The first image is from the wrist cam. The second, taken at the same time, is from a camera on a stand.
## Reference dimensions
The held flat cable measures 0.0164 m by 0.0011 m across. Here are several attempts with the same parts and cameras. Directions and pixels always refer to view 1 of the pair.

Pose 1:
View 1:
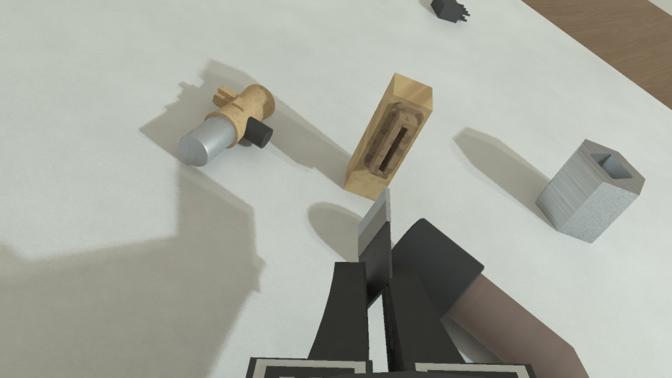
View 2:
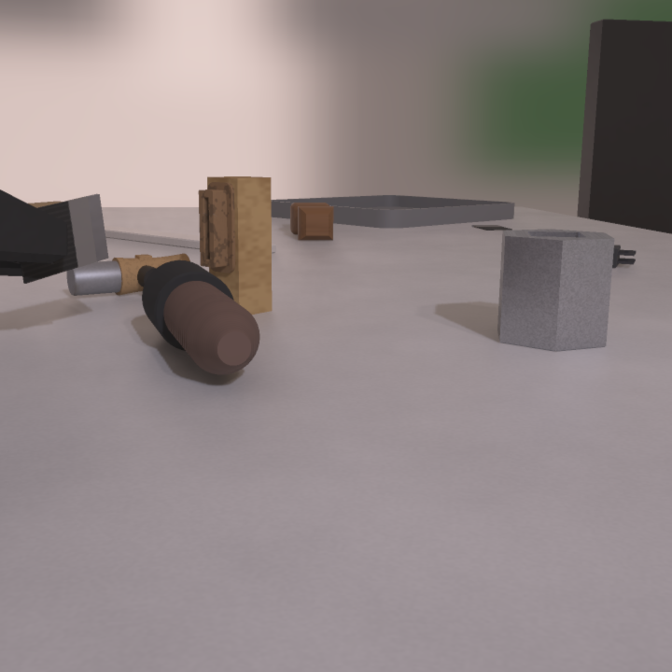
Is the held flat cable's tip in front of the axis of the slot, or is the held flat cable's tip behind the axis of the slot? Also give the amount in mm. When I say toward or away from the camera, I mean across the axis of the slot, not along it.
In front, 3.8 mm
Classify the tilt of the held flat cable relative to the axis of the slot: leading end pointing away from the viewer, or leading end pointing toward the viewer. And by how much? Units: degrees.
Toward, 10°
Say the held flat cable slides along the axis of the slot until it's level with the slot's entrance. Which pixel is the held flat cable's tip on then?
[380, 139]

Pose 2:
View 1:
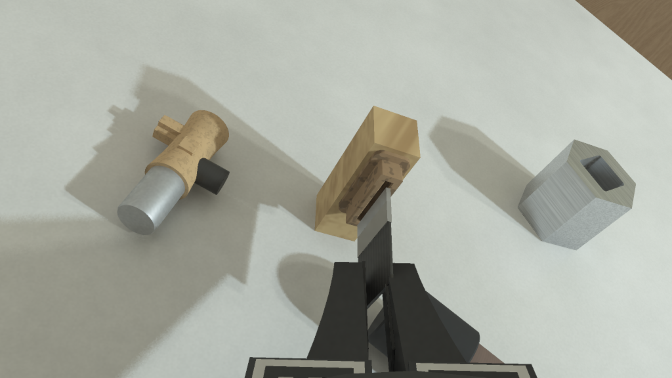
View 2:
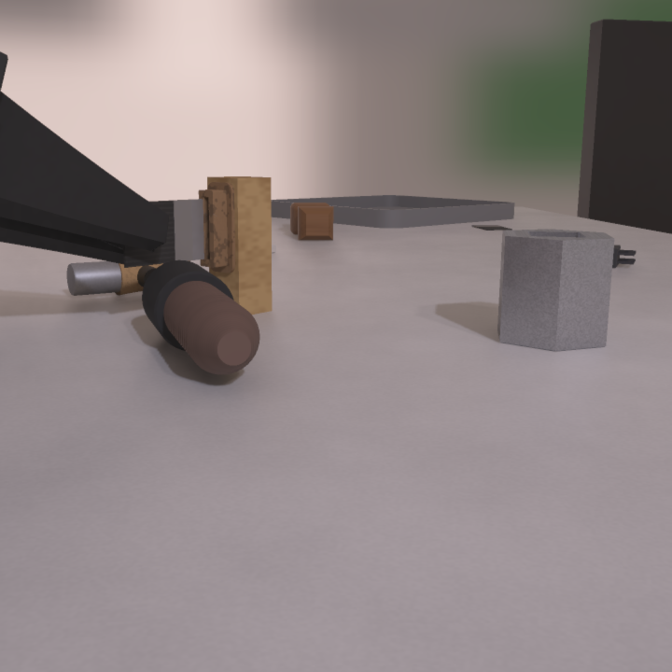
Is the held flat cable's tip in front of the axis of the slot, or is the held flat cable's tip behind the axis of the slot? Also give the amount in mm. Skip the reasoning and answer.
0.0 mm
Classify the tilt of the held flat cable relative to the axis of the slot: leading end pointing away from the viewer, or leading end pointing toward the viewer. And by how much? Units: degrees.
0°
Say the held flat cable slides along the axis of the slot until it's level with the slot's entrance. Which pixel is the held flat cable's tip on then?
[373, 203]
